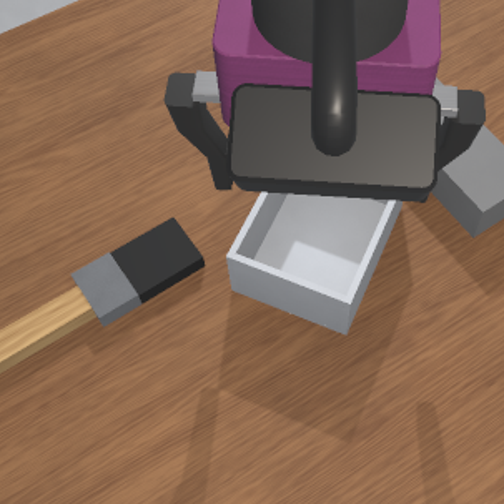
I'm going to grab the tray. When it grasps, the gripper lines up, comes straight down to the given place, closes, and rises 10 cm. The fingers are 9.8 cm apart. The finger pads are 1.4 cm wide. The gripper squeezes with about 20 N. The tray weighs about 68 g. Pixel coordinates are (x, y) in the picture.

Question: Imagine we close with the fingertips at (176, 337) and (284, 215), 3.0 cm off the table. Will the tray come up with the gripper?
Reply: Yes.
